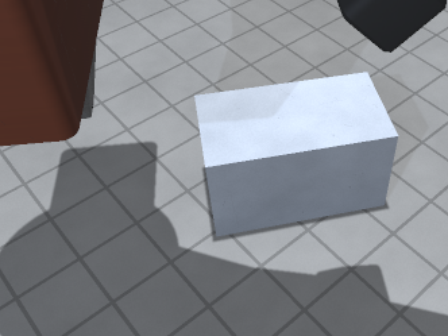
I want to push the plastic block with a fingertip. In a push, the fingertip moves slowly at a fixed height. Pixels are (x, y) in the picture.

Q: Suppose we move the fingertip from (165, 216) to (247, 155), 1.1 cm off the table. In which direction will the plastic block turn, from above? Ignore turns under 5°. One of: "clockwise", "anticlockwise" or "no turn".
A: clockwise
